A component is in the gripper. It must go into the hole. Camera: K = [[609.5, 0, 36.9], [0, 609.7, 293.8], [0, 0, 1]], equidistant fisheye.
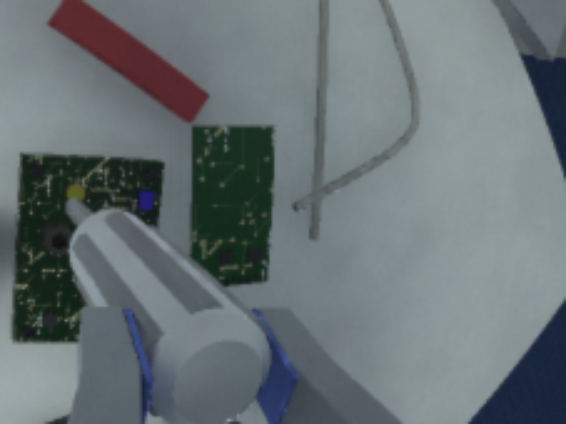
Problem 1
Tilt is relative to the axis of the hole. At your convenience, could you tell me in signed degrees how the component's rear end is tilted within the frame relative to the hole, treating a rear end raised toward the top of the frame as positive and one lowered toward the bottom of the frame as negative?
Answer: -2°

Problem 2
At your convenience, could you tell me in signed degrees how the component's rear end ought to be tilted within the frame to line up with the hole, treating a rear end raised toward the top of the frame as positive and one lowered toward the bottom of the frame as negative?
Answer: +2°

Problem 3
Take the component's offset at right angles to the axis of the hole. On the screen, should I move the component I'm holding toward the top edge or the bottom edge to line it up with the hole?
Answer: bottom

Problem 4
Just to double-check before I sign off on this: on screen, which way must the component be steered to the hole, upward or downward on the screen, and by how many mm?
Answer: Downward, 18.3 mm
